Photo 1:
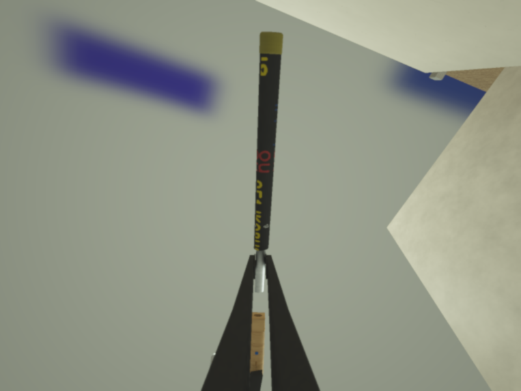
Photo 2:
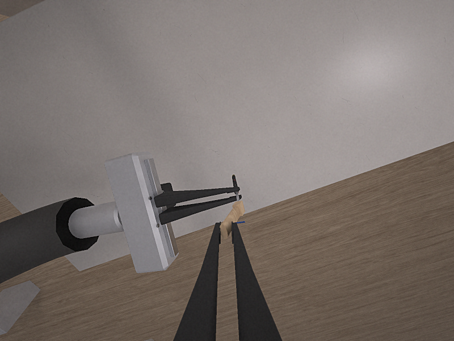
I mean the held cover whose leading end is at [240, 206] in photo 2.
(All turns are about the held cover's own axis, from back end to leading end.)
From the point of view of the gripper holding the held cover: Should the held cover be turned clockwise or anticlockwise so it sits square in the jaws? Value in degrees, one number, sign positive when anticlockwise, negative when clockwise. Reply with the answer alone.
-15
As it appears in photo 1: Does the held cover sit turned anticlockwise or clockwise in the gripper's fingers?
clockwise
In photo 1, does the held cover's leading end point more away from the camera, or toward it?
toward
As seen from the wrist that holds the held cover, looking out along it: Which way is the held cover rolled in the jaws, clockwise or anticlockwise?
anticlockwise
